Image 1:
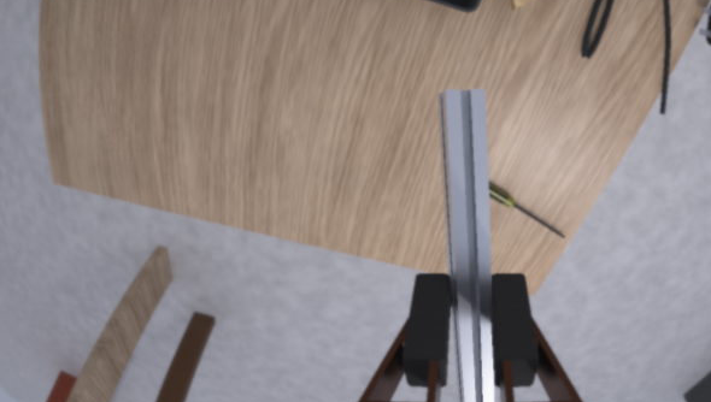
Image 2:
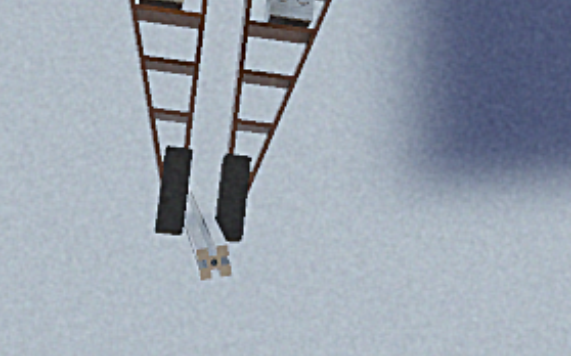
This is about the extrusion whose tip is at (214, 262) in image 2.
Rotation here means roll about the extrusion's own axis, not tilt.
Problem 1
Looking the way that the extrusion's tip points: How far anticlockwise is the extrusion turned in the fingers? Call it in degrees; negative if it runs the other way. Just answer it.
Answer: -16
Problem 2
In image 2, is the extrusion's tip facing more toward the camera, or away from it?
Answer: Toward
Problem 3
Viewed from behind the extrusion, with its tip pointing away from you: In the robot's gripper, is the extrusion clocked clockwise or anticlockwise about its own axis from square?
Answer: Clockwise
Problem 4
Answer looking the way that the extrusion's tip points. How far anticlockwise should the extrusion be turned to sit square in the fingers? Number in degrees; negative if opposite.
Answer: 16
